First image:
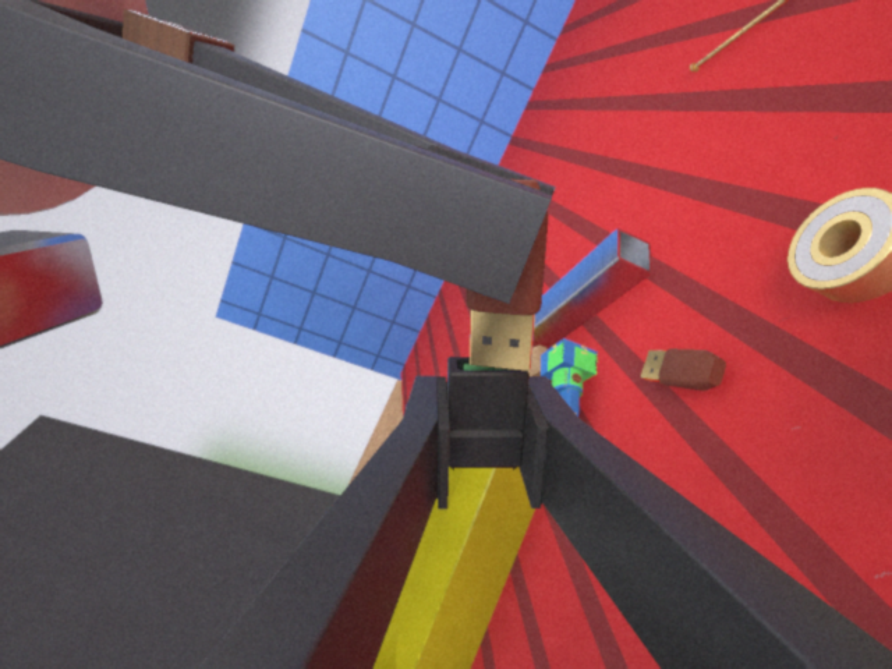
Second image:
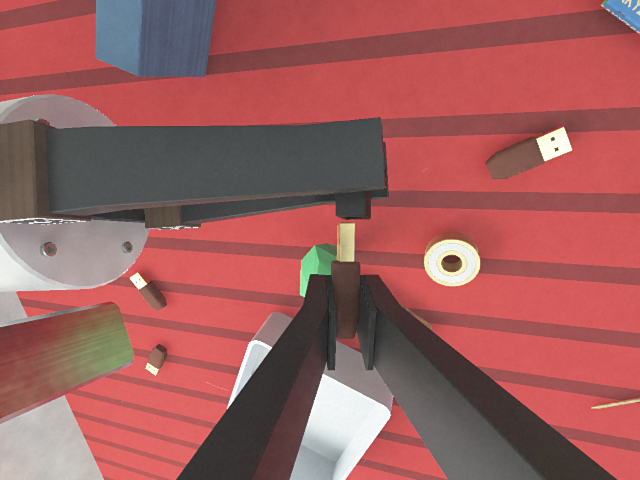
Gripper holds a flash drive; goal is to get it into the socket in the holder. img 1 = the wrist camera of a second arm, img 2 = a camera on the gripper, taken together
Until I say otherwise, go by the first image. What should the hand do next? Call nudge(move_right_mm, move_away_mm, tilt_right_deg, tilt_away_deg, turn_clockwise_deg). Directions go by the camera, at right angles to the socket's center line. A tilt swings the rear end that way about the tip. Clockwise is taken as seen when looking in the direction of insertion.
nudge(-2.8, 2.7, 1, 0, -15)
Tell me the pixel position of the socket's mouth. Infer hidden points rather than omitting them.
(487, 364)
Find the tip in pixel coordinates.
(501, 363)
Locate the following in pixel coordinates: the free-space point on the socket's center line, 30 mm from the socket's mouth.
(495, 218)
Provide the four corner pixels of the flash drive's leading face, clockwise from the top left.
(473, 356), (531, 362), (530, 371), (469, 365)
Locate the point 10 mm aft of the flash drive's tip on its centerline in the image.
(503, 317)
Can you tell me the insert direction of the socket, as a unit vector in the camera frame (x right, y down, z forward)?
[-0.02, 0.93, 0.36]
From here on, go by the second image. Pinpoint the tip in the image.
(345, 223)
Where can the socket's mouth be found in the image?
(354, 218)
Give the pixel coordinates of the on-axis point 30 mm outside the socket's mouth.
(354, 314)
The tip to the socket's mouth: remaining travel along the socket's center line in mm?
1.6 mm
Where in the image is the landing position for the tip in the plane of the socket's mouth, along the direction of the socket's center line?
(345, 218)
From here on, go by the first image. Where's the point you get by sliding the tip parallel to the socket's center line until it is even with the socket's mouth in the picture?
(500, 370)
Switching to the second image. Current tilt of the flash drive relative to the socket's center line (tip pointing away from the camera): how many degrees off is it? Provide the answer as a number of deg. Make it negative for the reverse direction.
+0.8
